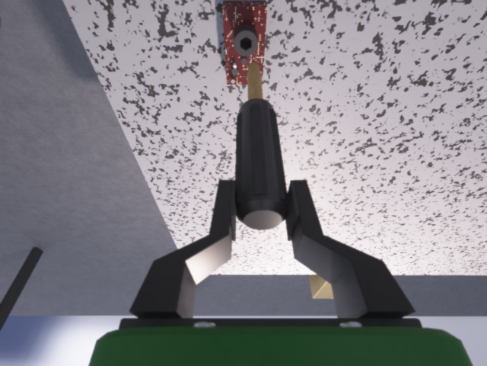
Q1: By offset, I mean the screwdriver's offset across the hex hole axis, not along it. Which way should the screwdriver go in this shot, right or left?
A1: It should go left.
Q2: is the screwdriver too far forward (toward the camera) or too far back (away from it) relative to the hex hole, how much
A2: too far back, 3 mm
